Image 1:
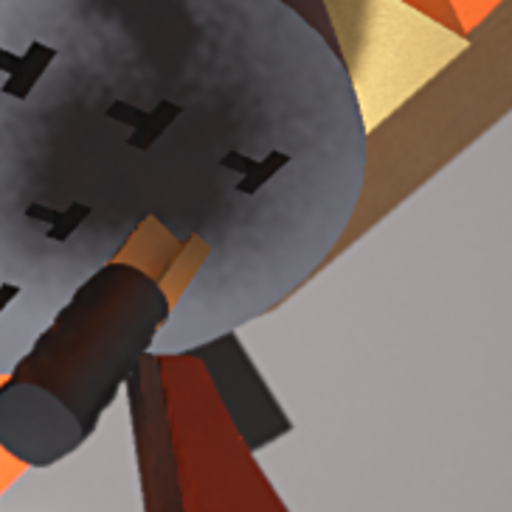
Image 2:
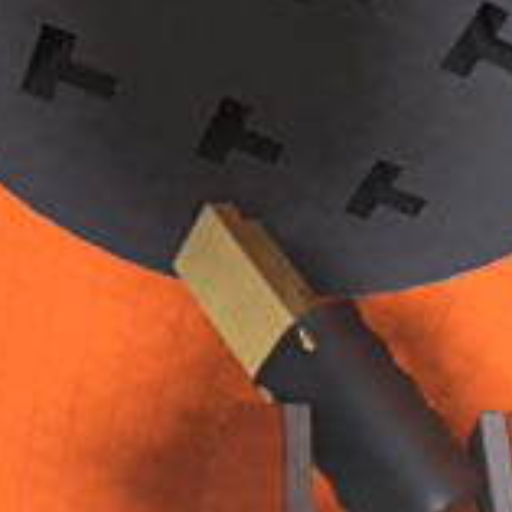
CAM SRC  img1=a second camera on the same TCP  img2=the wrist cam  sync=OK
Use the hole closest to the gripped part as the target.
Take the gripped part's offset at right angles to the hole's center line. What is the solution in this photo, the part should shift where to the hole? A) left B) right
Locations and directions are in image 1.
A
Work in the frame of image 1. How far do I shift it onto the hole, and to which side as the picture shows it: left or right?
1.6 mm to the left
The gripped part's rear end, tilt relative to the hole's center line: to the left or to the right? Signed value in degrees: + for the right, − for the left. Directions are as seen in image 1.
-26
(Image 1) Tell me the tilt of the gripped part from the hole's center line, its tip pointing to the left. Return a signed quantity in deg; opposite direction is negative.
-26
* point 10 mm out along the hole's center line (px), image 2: [246, 198]
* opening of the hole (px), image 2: [244, 140]
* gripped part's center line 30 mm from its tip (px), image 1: [60, 386]
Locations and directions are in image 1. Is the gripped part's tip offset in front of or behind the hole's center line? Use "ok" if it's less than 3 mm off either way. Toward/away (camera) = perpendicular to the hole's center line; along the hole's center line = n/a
behind
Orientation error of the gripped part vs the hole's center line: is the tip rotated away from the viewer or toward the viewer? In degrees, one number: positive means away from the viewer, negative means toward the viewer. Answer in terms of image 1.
22
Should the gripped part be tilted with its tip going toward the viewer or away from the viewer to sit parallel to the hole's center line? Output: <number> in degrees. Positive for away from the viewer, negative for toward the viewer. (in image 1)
-22
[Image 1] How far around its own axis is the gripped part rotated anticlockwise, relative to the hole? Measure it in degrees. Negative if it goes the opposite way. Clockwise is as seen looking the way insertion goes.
-3
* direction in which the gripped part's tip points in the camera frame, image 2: [-0.58, -0.76, 0.30]
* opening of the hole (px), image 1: [137, 118]
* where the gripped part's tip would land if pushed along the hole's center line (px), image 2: [220, 116]
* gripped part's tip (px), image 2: [221, 231]
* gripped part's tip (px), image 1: [167, 241]
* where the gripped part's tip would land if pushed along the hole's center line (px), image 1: [151, 137]
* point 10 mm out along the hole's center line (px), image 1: [145, 172]
